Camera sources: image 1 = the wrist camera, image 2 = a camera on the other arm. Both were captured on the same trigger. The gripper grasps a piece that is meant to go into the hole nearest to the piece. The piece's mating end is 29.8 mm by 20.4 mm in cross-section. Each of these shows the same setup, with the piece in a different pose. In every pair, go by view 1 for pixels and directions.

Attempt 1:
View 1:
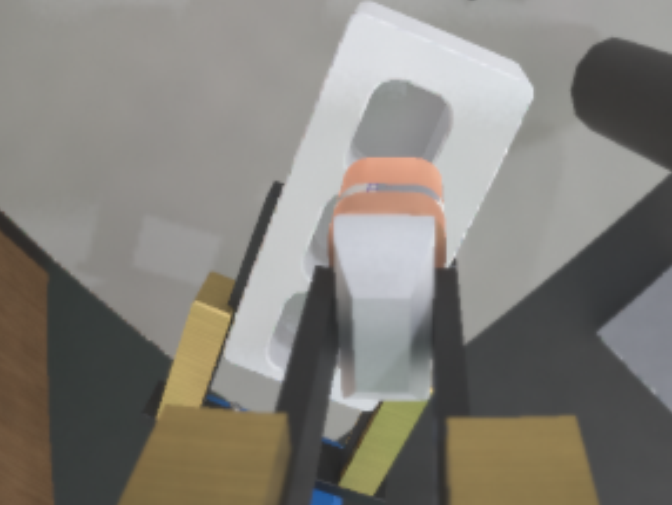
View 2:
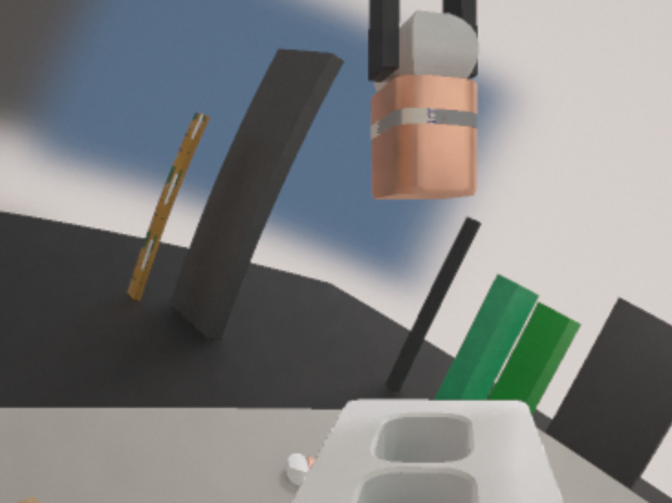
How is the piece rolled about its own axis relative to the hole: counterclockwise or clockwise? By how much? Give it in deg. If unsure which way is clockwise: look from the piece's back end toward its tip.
23° counterclockwise
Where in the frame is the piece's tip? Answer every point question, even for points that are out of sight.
(393, 221)
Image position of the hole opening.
(397, 140)
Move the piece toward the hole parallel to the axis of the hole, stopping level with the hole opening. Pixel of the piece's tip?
(400, 132)
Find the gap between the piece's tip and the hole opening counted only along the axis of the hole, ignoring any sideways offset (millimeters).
62

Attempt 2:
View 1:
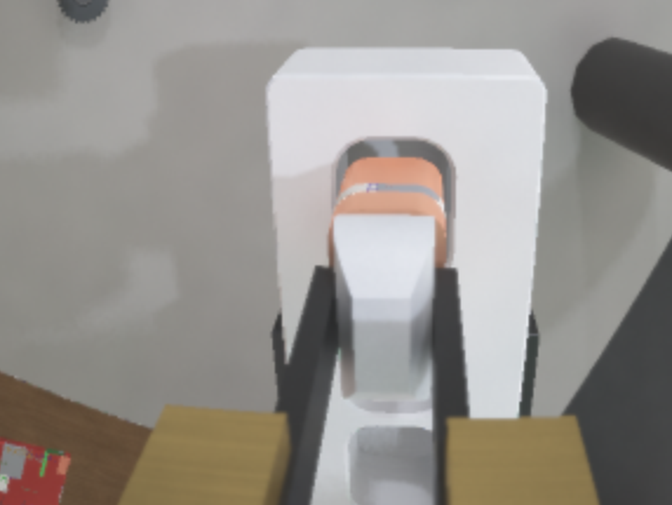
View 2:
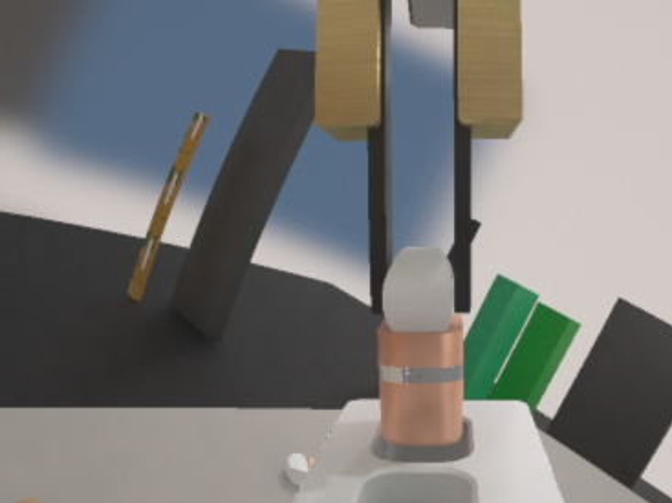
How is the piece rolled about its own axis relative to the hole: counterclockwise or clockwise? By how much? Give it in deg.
0°
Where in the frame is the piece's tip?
(393, 221)
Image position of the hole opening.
(393, 216)
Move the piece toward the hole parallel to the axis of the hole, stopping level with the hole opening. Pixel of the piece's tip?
(393, 216)
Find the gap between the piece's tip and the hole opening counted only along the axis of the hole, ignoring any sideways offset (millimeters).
3

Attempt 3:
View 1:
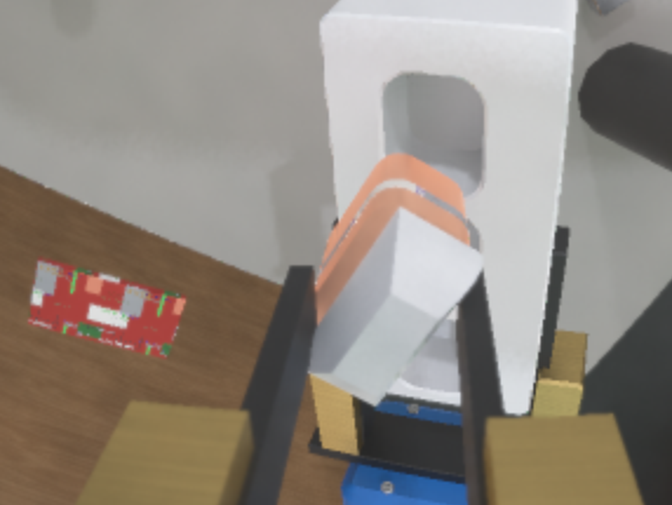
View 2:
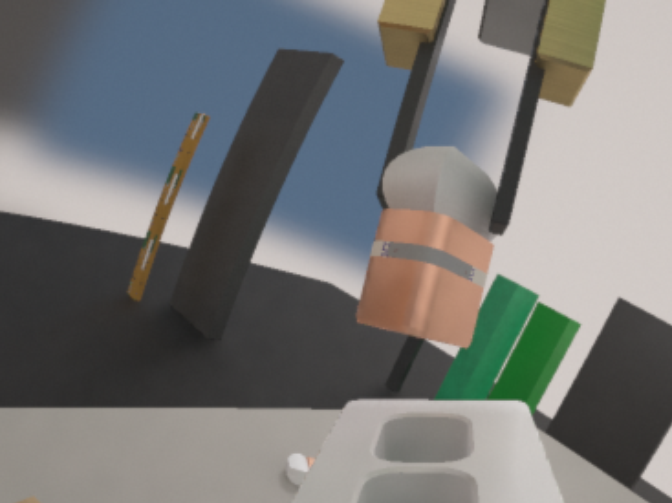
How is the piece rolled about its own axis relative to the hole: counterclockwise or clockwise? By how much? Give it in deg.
32° clockwise
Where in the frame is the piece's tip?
(394, 221)
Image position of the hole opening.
(431, 140)
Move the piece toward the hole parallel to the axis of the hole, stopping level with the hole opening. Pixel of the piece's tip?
(424, 153)
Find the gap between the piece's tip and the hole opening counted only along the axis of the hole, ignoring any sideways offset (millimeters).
28

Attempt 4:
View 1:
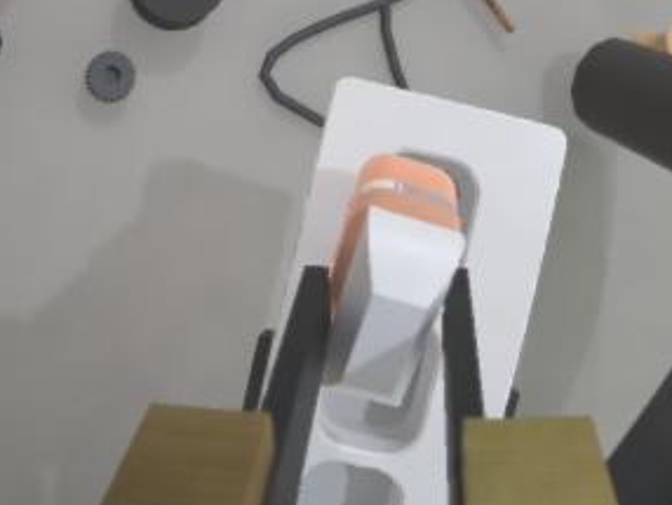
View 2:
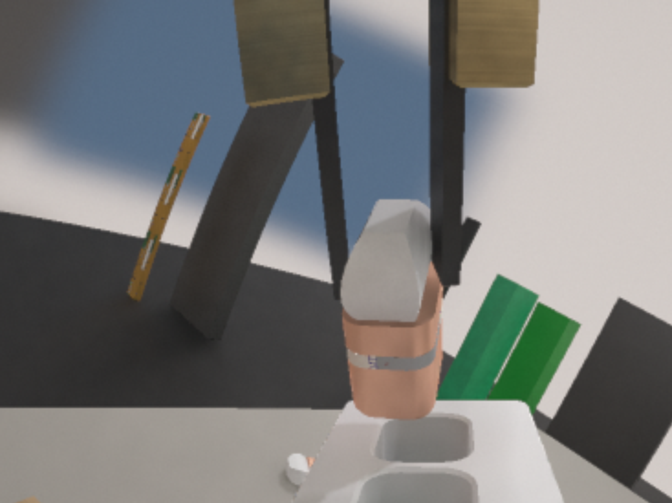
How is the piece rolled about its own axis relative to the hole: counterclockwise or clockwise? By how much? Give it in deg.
4° clockwise
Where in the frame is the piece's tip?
(393, 221)
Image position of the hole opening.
(415, 227)
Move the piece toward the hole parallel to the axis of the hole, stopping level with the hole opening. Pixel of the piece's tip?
(390, 221)
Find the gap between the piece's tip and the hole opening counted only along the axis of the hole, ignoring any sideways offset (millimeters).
15

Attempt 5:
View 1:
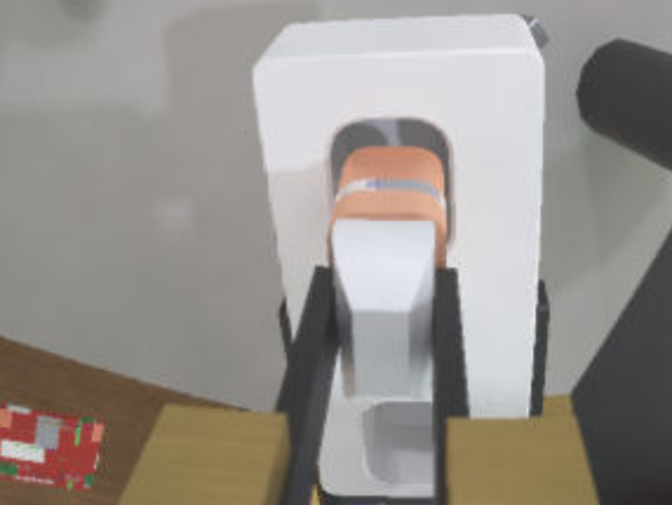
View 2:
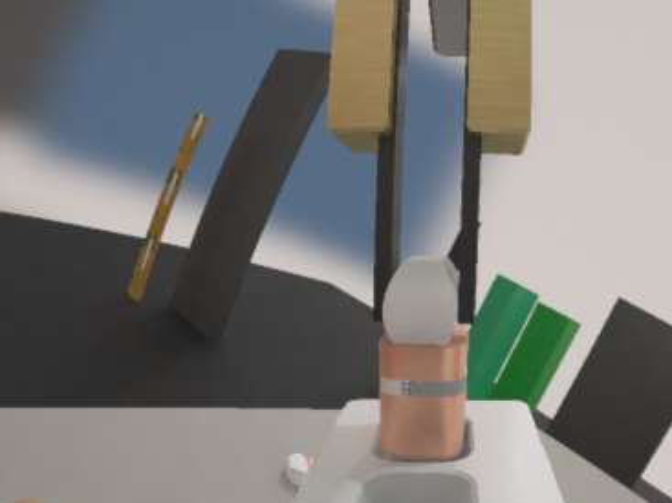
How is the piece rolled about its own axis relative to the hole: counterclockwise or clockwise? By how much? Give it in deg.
3° clockwise
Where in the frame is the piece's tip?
(393, 208)
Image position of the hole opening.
(391, 197)
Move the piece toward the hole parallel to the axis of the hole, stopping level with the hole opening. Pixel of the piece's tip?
(393, 207)
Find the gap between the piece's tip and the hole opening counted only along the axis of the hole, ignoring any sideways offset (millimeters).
0
